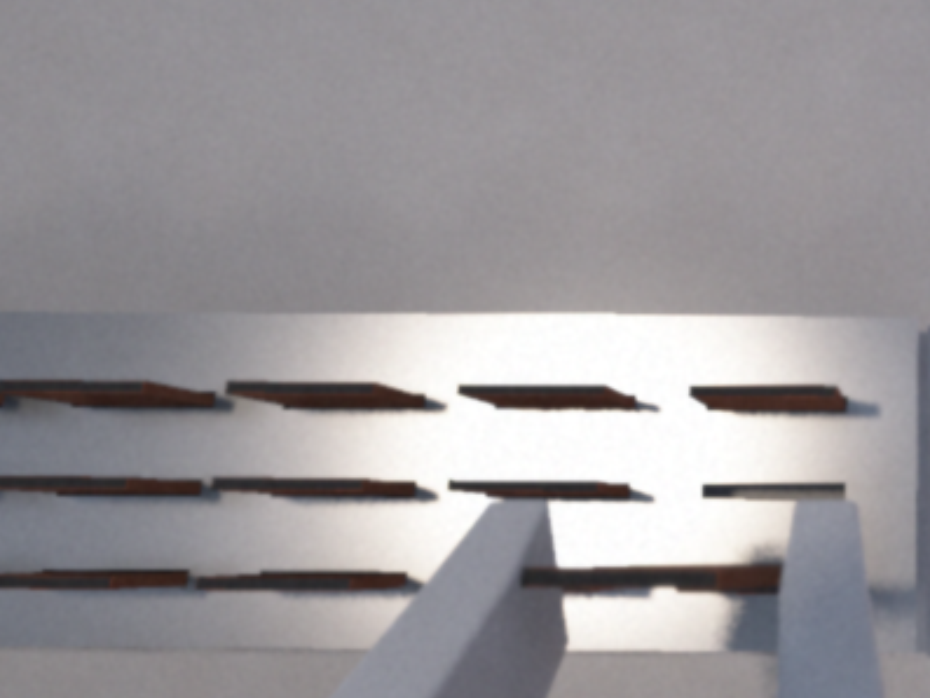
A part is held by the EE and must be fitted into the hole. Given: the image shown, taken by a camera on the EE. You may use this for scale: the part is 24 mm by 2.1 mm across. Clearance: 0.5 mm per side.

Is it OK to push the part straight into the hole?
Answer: Not yet. Swing the part's rear end 16.5° to the right, pivoting on its leading end. Move the part 2.6 mm to the left and 12.0 mm toward the top of the picture. Then push it straight in.

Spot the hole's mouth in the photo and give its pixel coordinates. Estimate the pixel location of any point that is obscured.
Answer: [773, 491]

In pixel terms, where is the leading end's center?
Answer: [743, 571]

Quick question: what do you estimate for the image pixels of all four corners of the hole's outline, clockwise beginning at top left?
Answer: [701, 482], [845, 483], [845, 501], [700, 500]

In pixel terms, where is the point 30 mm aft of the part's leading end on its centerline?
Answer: [624, 578]

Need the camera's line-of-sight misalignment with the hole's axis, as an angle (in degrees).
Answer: 7.3°

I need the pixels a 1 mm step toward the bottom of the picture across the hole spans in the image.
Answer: 5.9

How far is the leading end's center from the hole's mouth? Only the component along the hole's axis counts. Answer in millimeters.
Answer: Unclear when looking along the axis: roughly 38 to 60 mm. A side view would settle it.

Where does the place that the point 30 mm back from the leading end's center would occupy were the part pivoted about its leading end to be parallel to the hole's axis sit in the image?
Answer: [702, 579]

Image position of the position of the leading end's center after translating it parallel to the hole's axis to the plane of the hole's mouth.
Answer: [786, 563]
